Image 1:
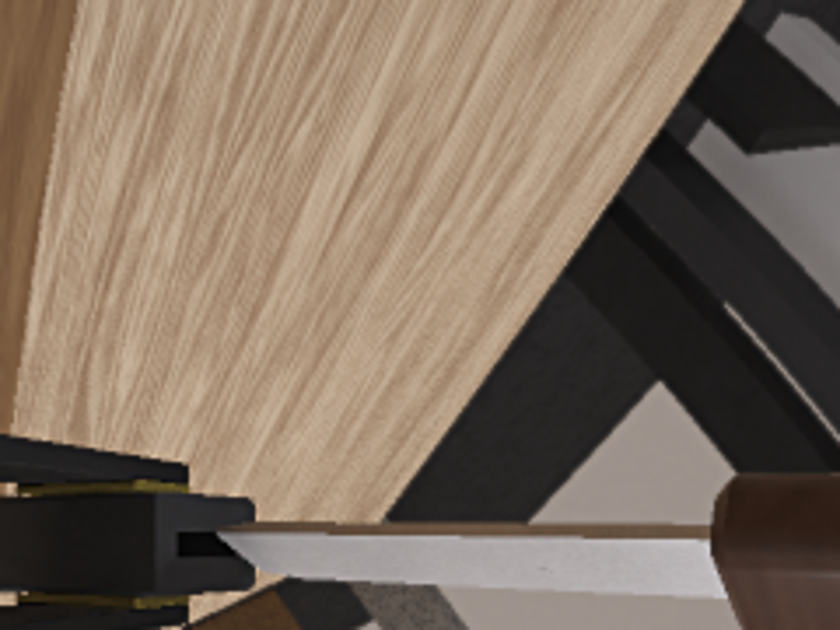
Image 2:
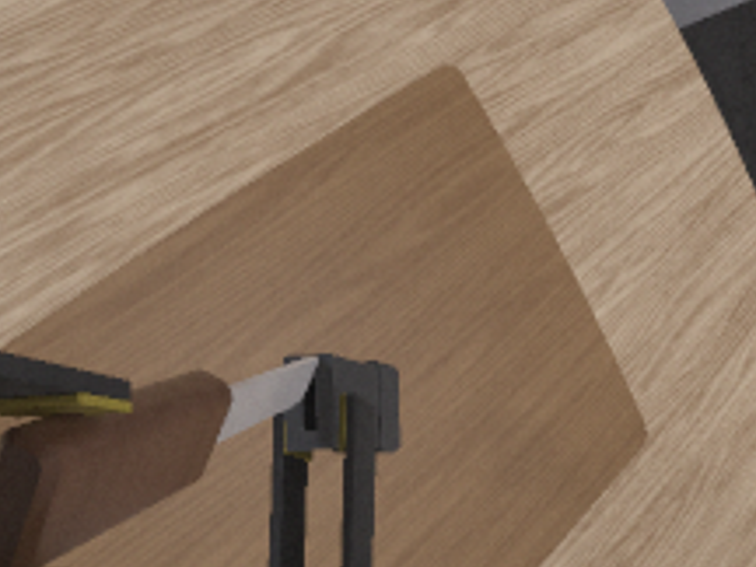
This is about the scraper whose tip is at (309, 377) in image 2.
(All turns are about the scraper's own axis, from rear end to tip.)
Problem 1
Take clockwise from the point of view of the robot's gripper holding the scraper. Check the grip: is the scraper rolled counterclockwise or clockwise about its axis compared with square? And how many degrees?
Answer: clockwise, 29 deg
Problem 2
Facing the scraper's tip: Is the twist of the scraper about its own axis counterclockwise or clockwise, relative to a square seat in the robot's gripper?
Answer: counterclockwise
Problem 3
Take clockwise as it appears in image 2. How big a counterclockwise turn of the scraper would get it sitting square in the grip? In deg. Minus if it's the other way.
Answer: +29
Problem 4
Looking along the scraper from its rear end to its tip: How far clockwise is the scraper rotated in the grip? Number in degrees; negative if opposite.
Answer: +29
